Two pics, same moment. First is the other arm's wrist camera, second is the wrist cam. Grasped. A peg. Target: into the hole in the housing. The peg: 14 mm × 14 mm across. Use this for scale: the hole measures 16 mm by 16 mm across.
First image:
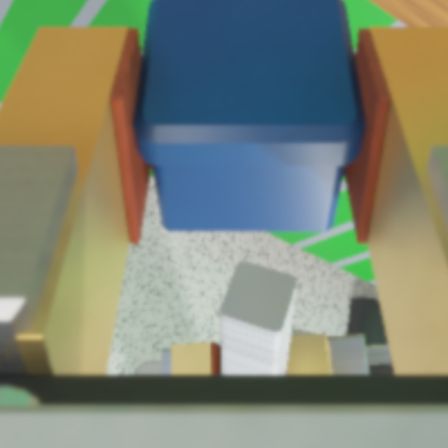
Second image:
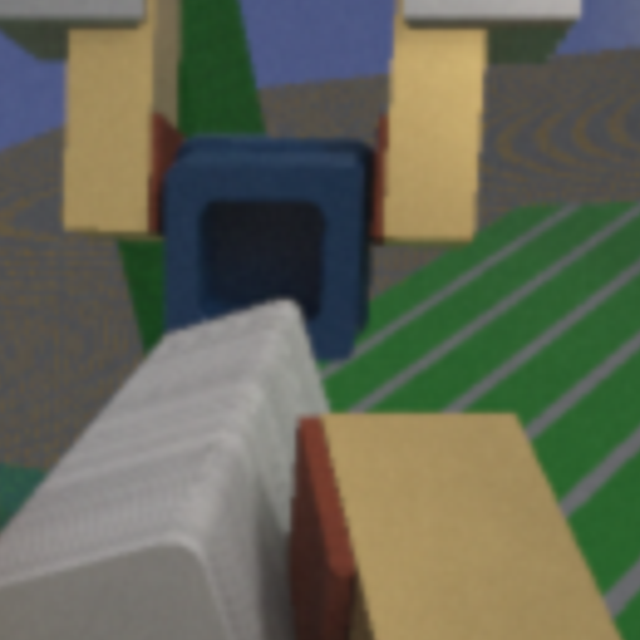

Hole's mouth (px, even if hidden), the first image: (246, 161)
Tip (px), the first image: (259, 295)
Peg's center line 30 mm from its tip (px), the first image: (256, 354)
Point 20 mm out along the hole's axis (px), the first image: (245, 228)
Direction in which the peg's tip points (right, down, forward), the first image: [0.00, -0.72, -0.70]
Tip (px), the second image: (245, 385)
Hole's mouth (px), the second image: (260, 263)
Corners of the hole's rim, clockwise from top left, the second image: (200, 200), (324, 203), (319, 326), (198, 322)
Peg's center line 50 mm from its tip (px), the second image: (171, 549)
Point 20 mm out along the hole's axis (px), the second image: (245, 293)
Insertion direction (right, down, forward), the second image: [0.17, -0.32, 0.93]
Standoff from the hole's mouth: 52.0 mm
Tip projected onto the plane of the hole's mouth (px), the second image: (284, 285)
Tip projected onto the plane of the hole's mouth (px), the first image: (266, 147)
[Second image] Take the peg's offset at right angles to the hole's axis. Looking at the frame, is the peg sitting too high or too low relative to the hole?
Too low
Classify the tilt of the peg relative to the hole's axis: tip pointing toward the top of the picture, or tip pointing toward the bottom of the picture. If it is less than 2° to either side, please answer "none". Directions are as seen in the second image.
Down
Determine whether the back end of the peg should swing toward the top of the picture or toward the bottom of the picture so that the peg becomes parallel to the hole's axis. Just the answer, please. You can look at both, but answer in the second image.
Down
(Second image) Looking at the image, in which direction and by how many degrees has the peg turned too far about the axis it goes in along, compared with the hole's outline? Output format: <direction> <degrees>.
counterclockwise 19
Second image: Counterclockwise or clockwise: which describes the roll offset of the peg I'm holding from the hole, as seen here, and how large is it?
Counterclockwise, 19°.
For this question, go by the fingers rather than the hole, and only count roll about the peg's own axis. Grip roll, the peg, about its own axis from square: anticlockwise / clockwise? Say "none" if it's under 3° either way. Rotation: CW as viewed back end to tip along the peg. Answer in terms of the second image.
Anticlockwise
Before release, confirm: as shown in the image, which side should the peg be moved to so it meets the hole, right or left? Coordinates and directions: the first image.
Left
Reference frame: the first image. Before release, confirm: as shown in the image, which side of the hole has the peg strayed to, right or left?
Right
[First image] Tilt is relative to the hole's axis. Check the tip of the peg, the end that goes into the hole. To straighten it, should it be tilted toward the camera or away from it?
Toward the camera
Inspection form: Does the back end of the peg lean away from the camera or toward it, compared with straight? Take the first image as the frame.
The back end leans 2° toward the camera.
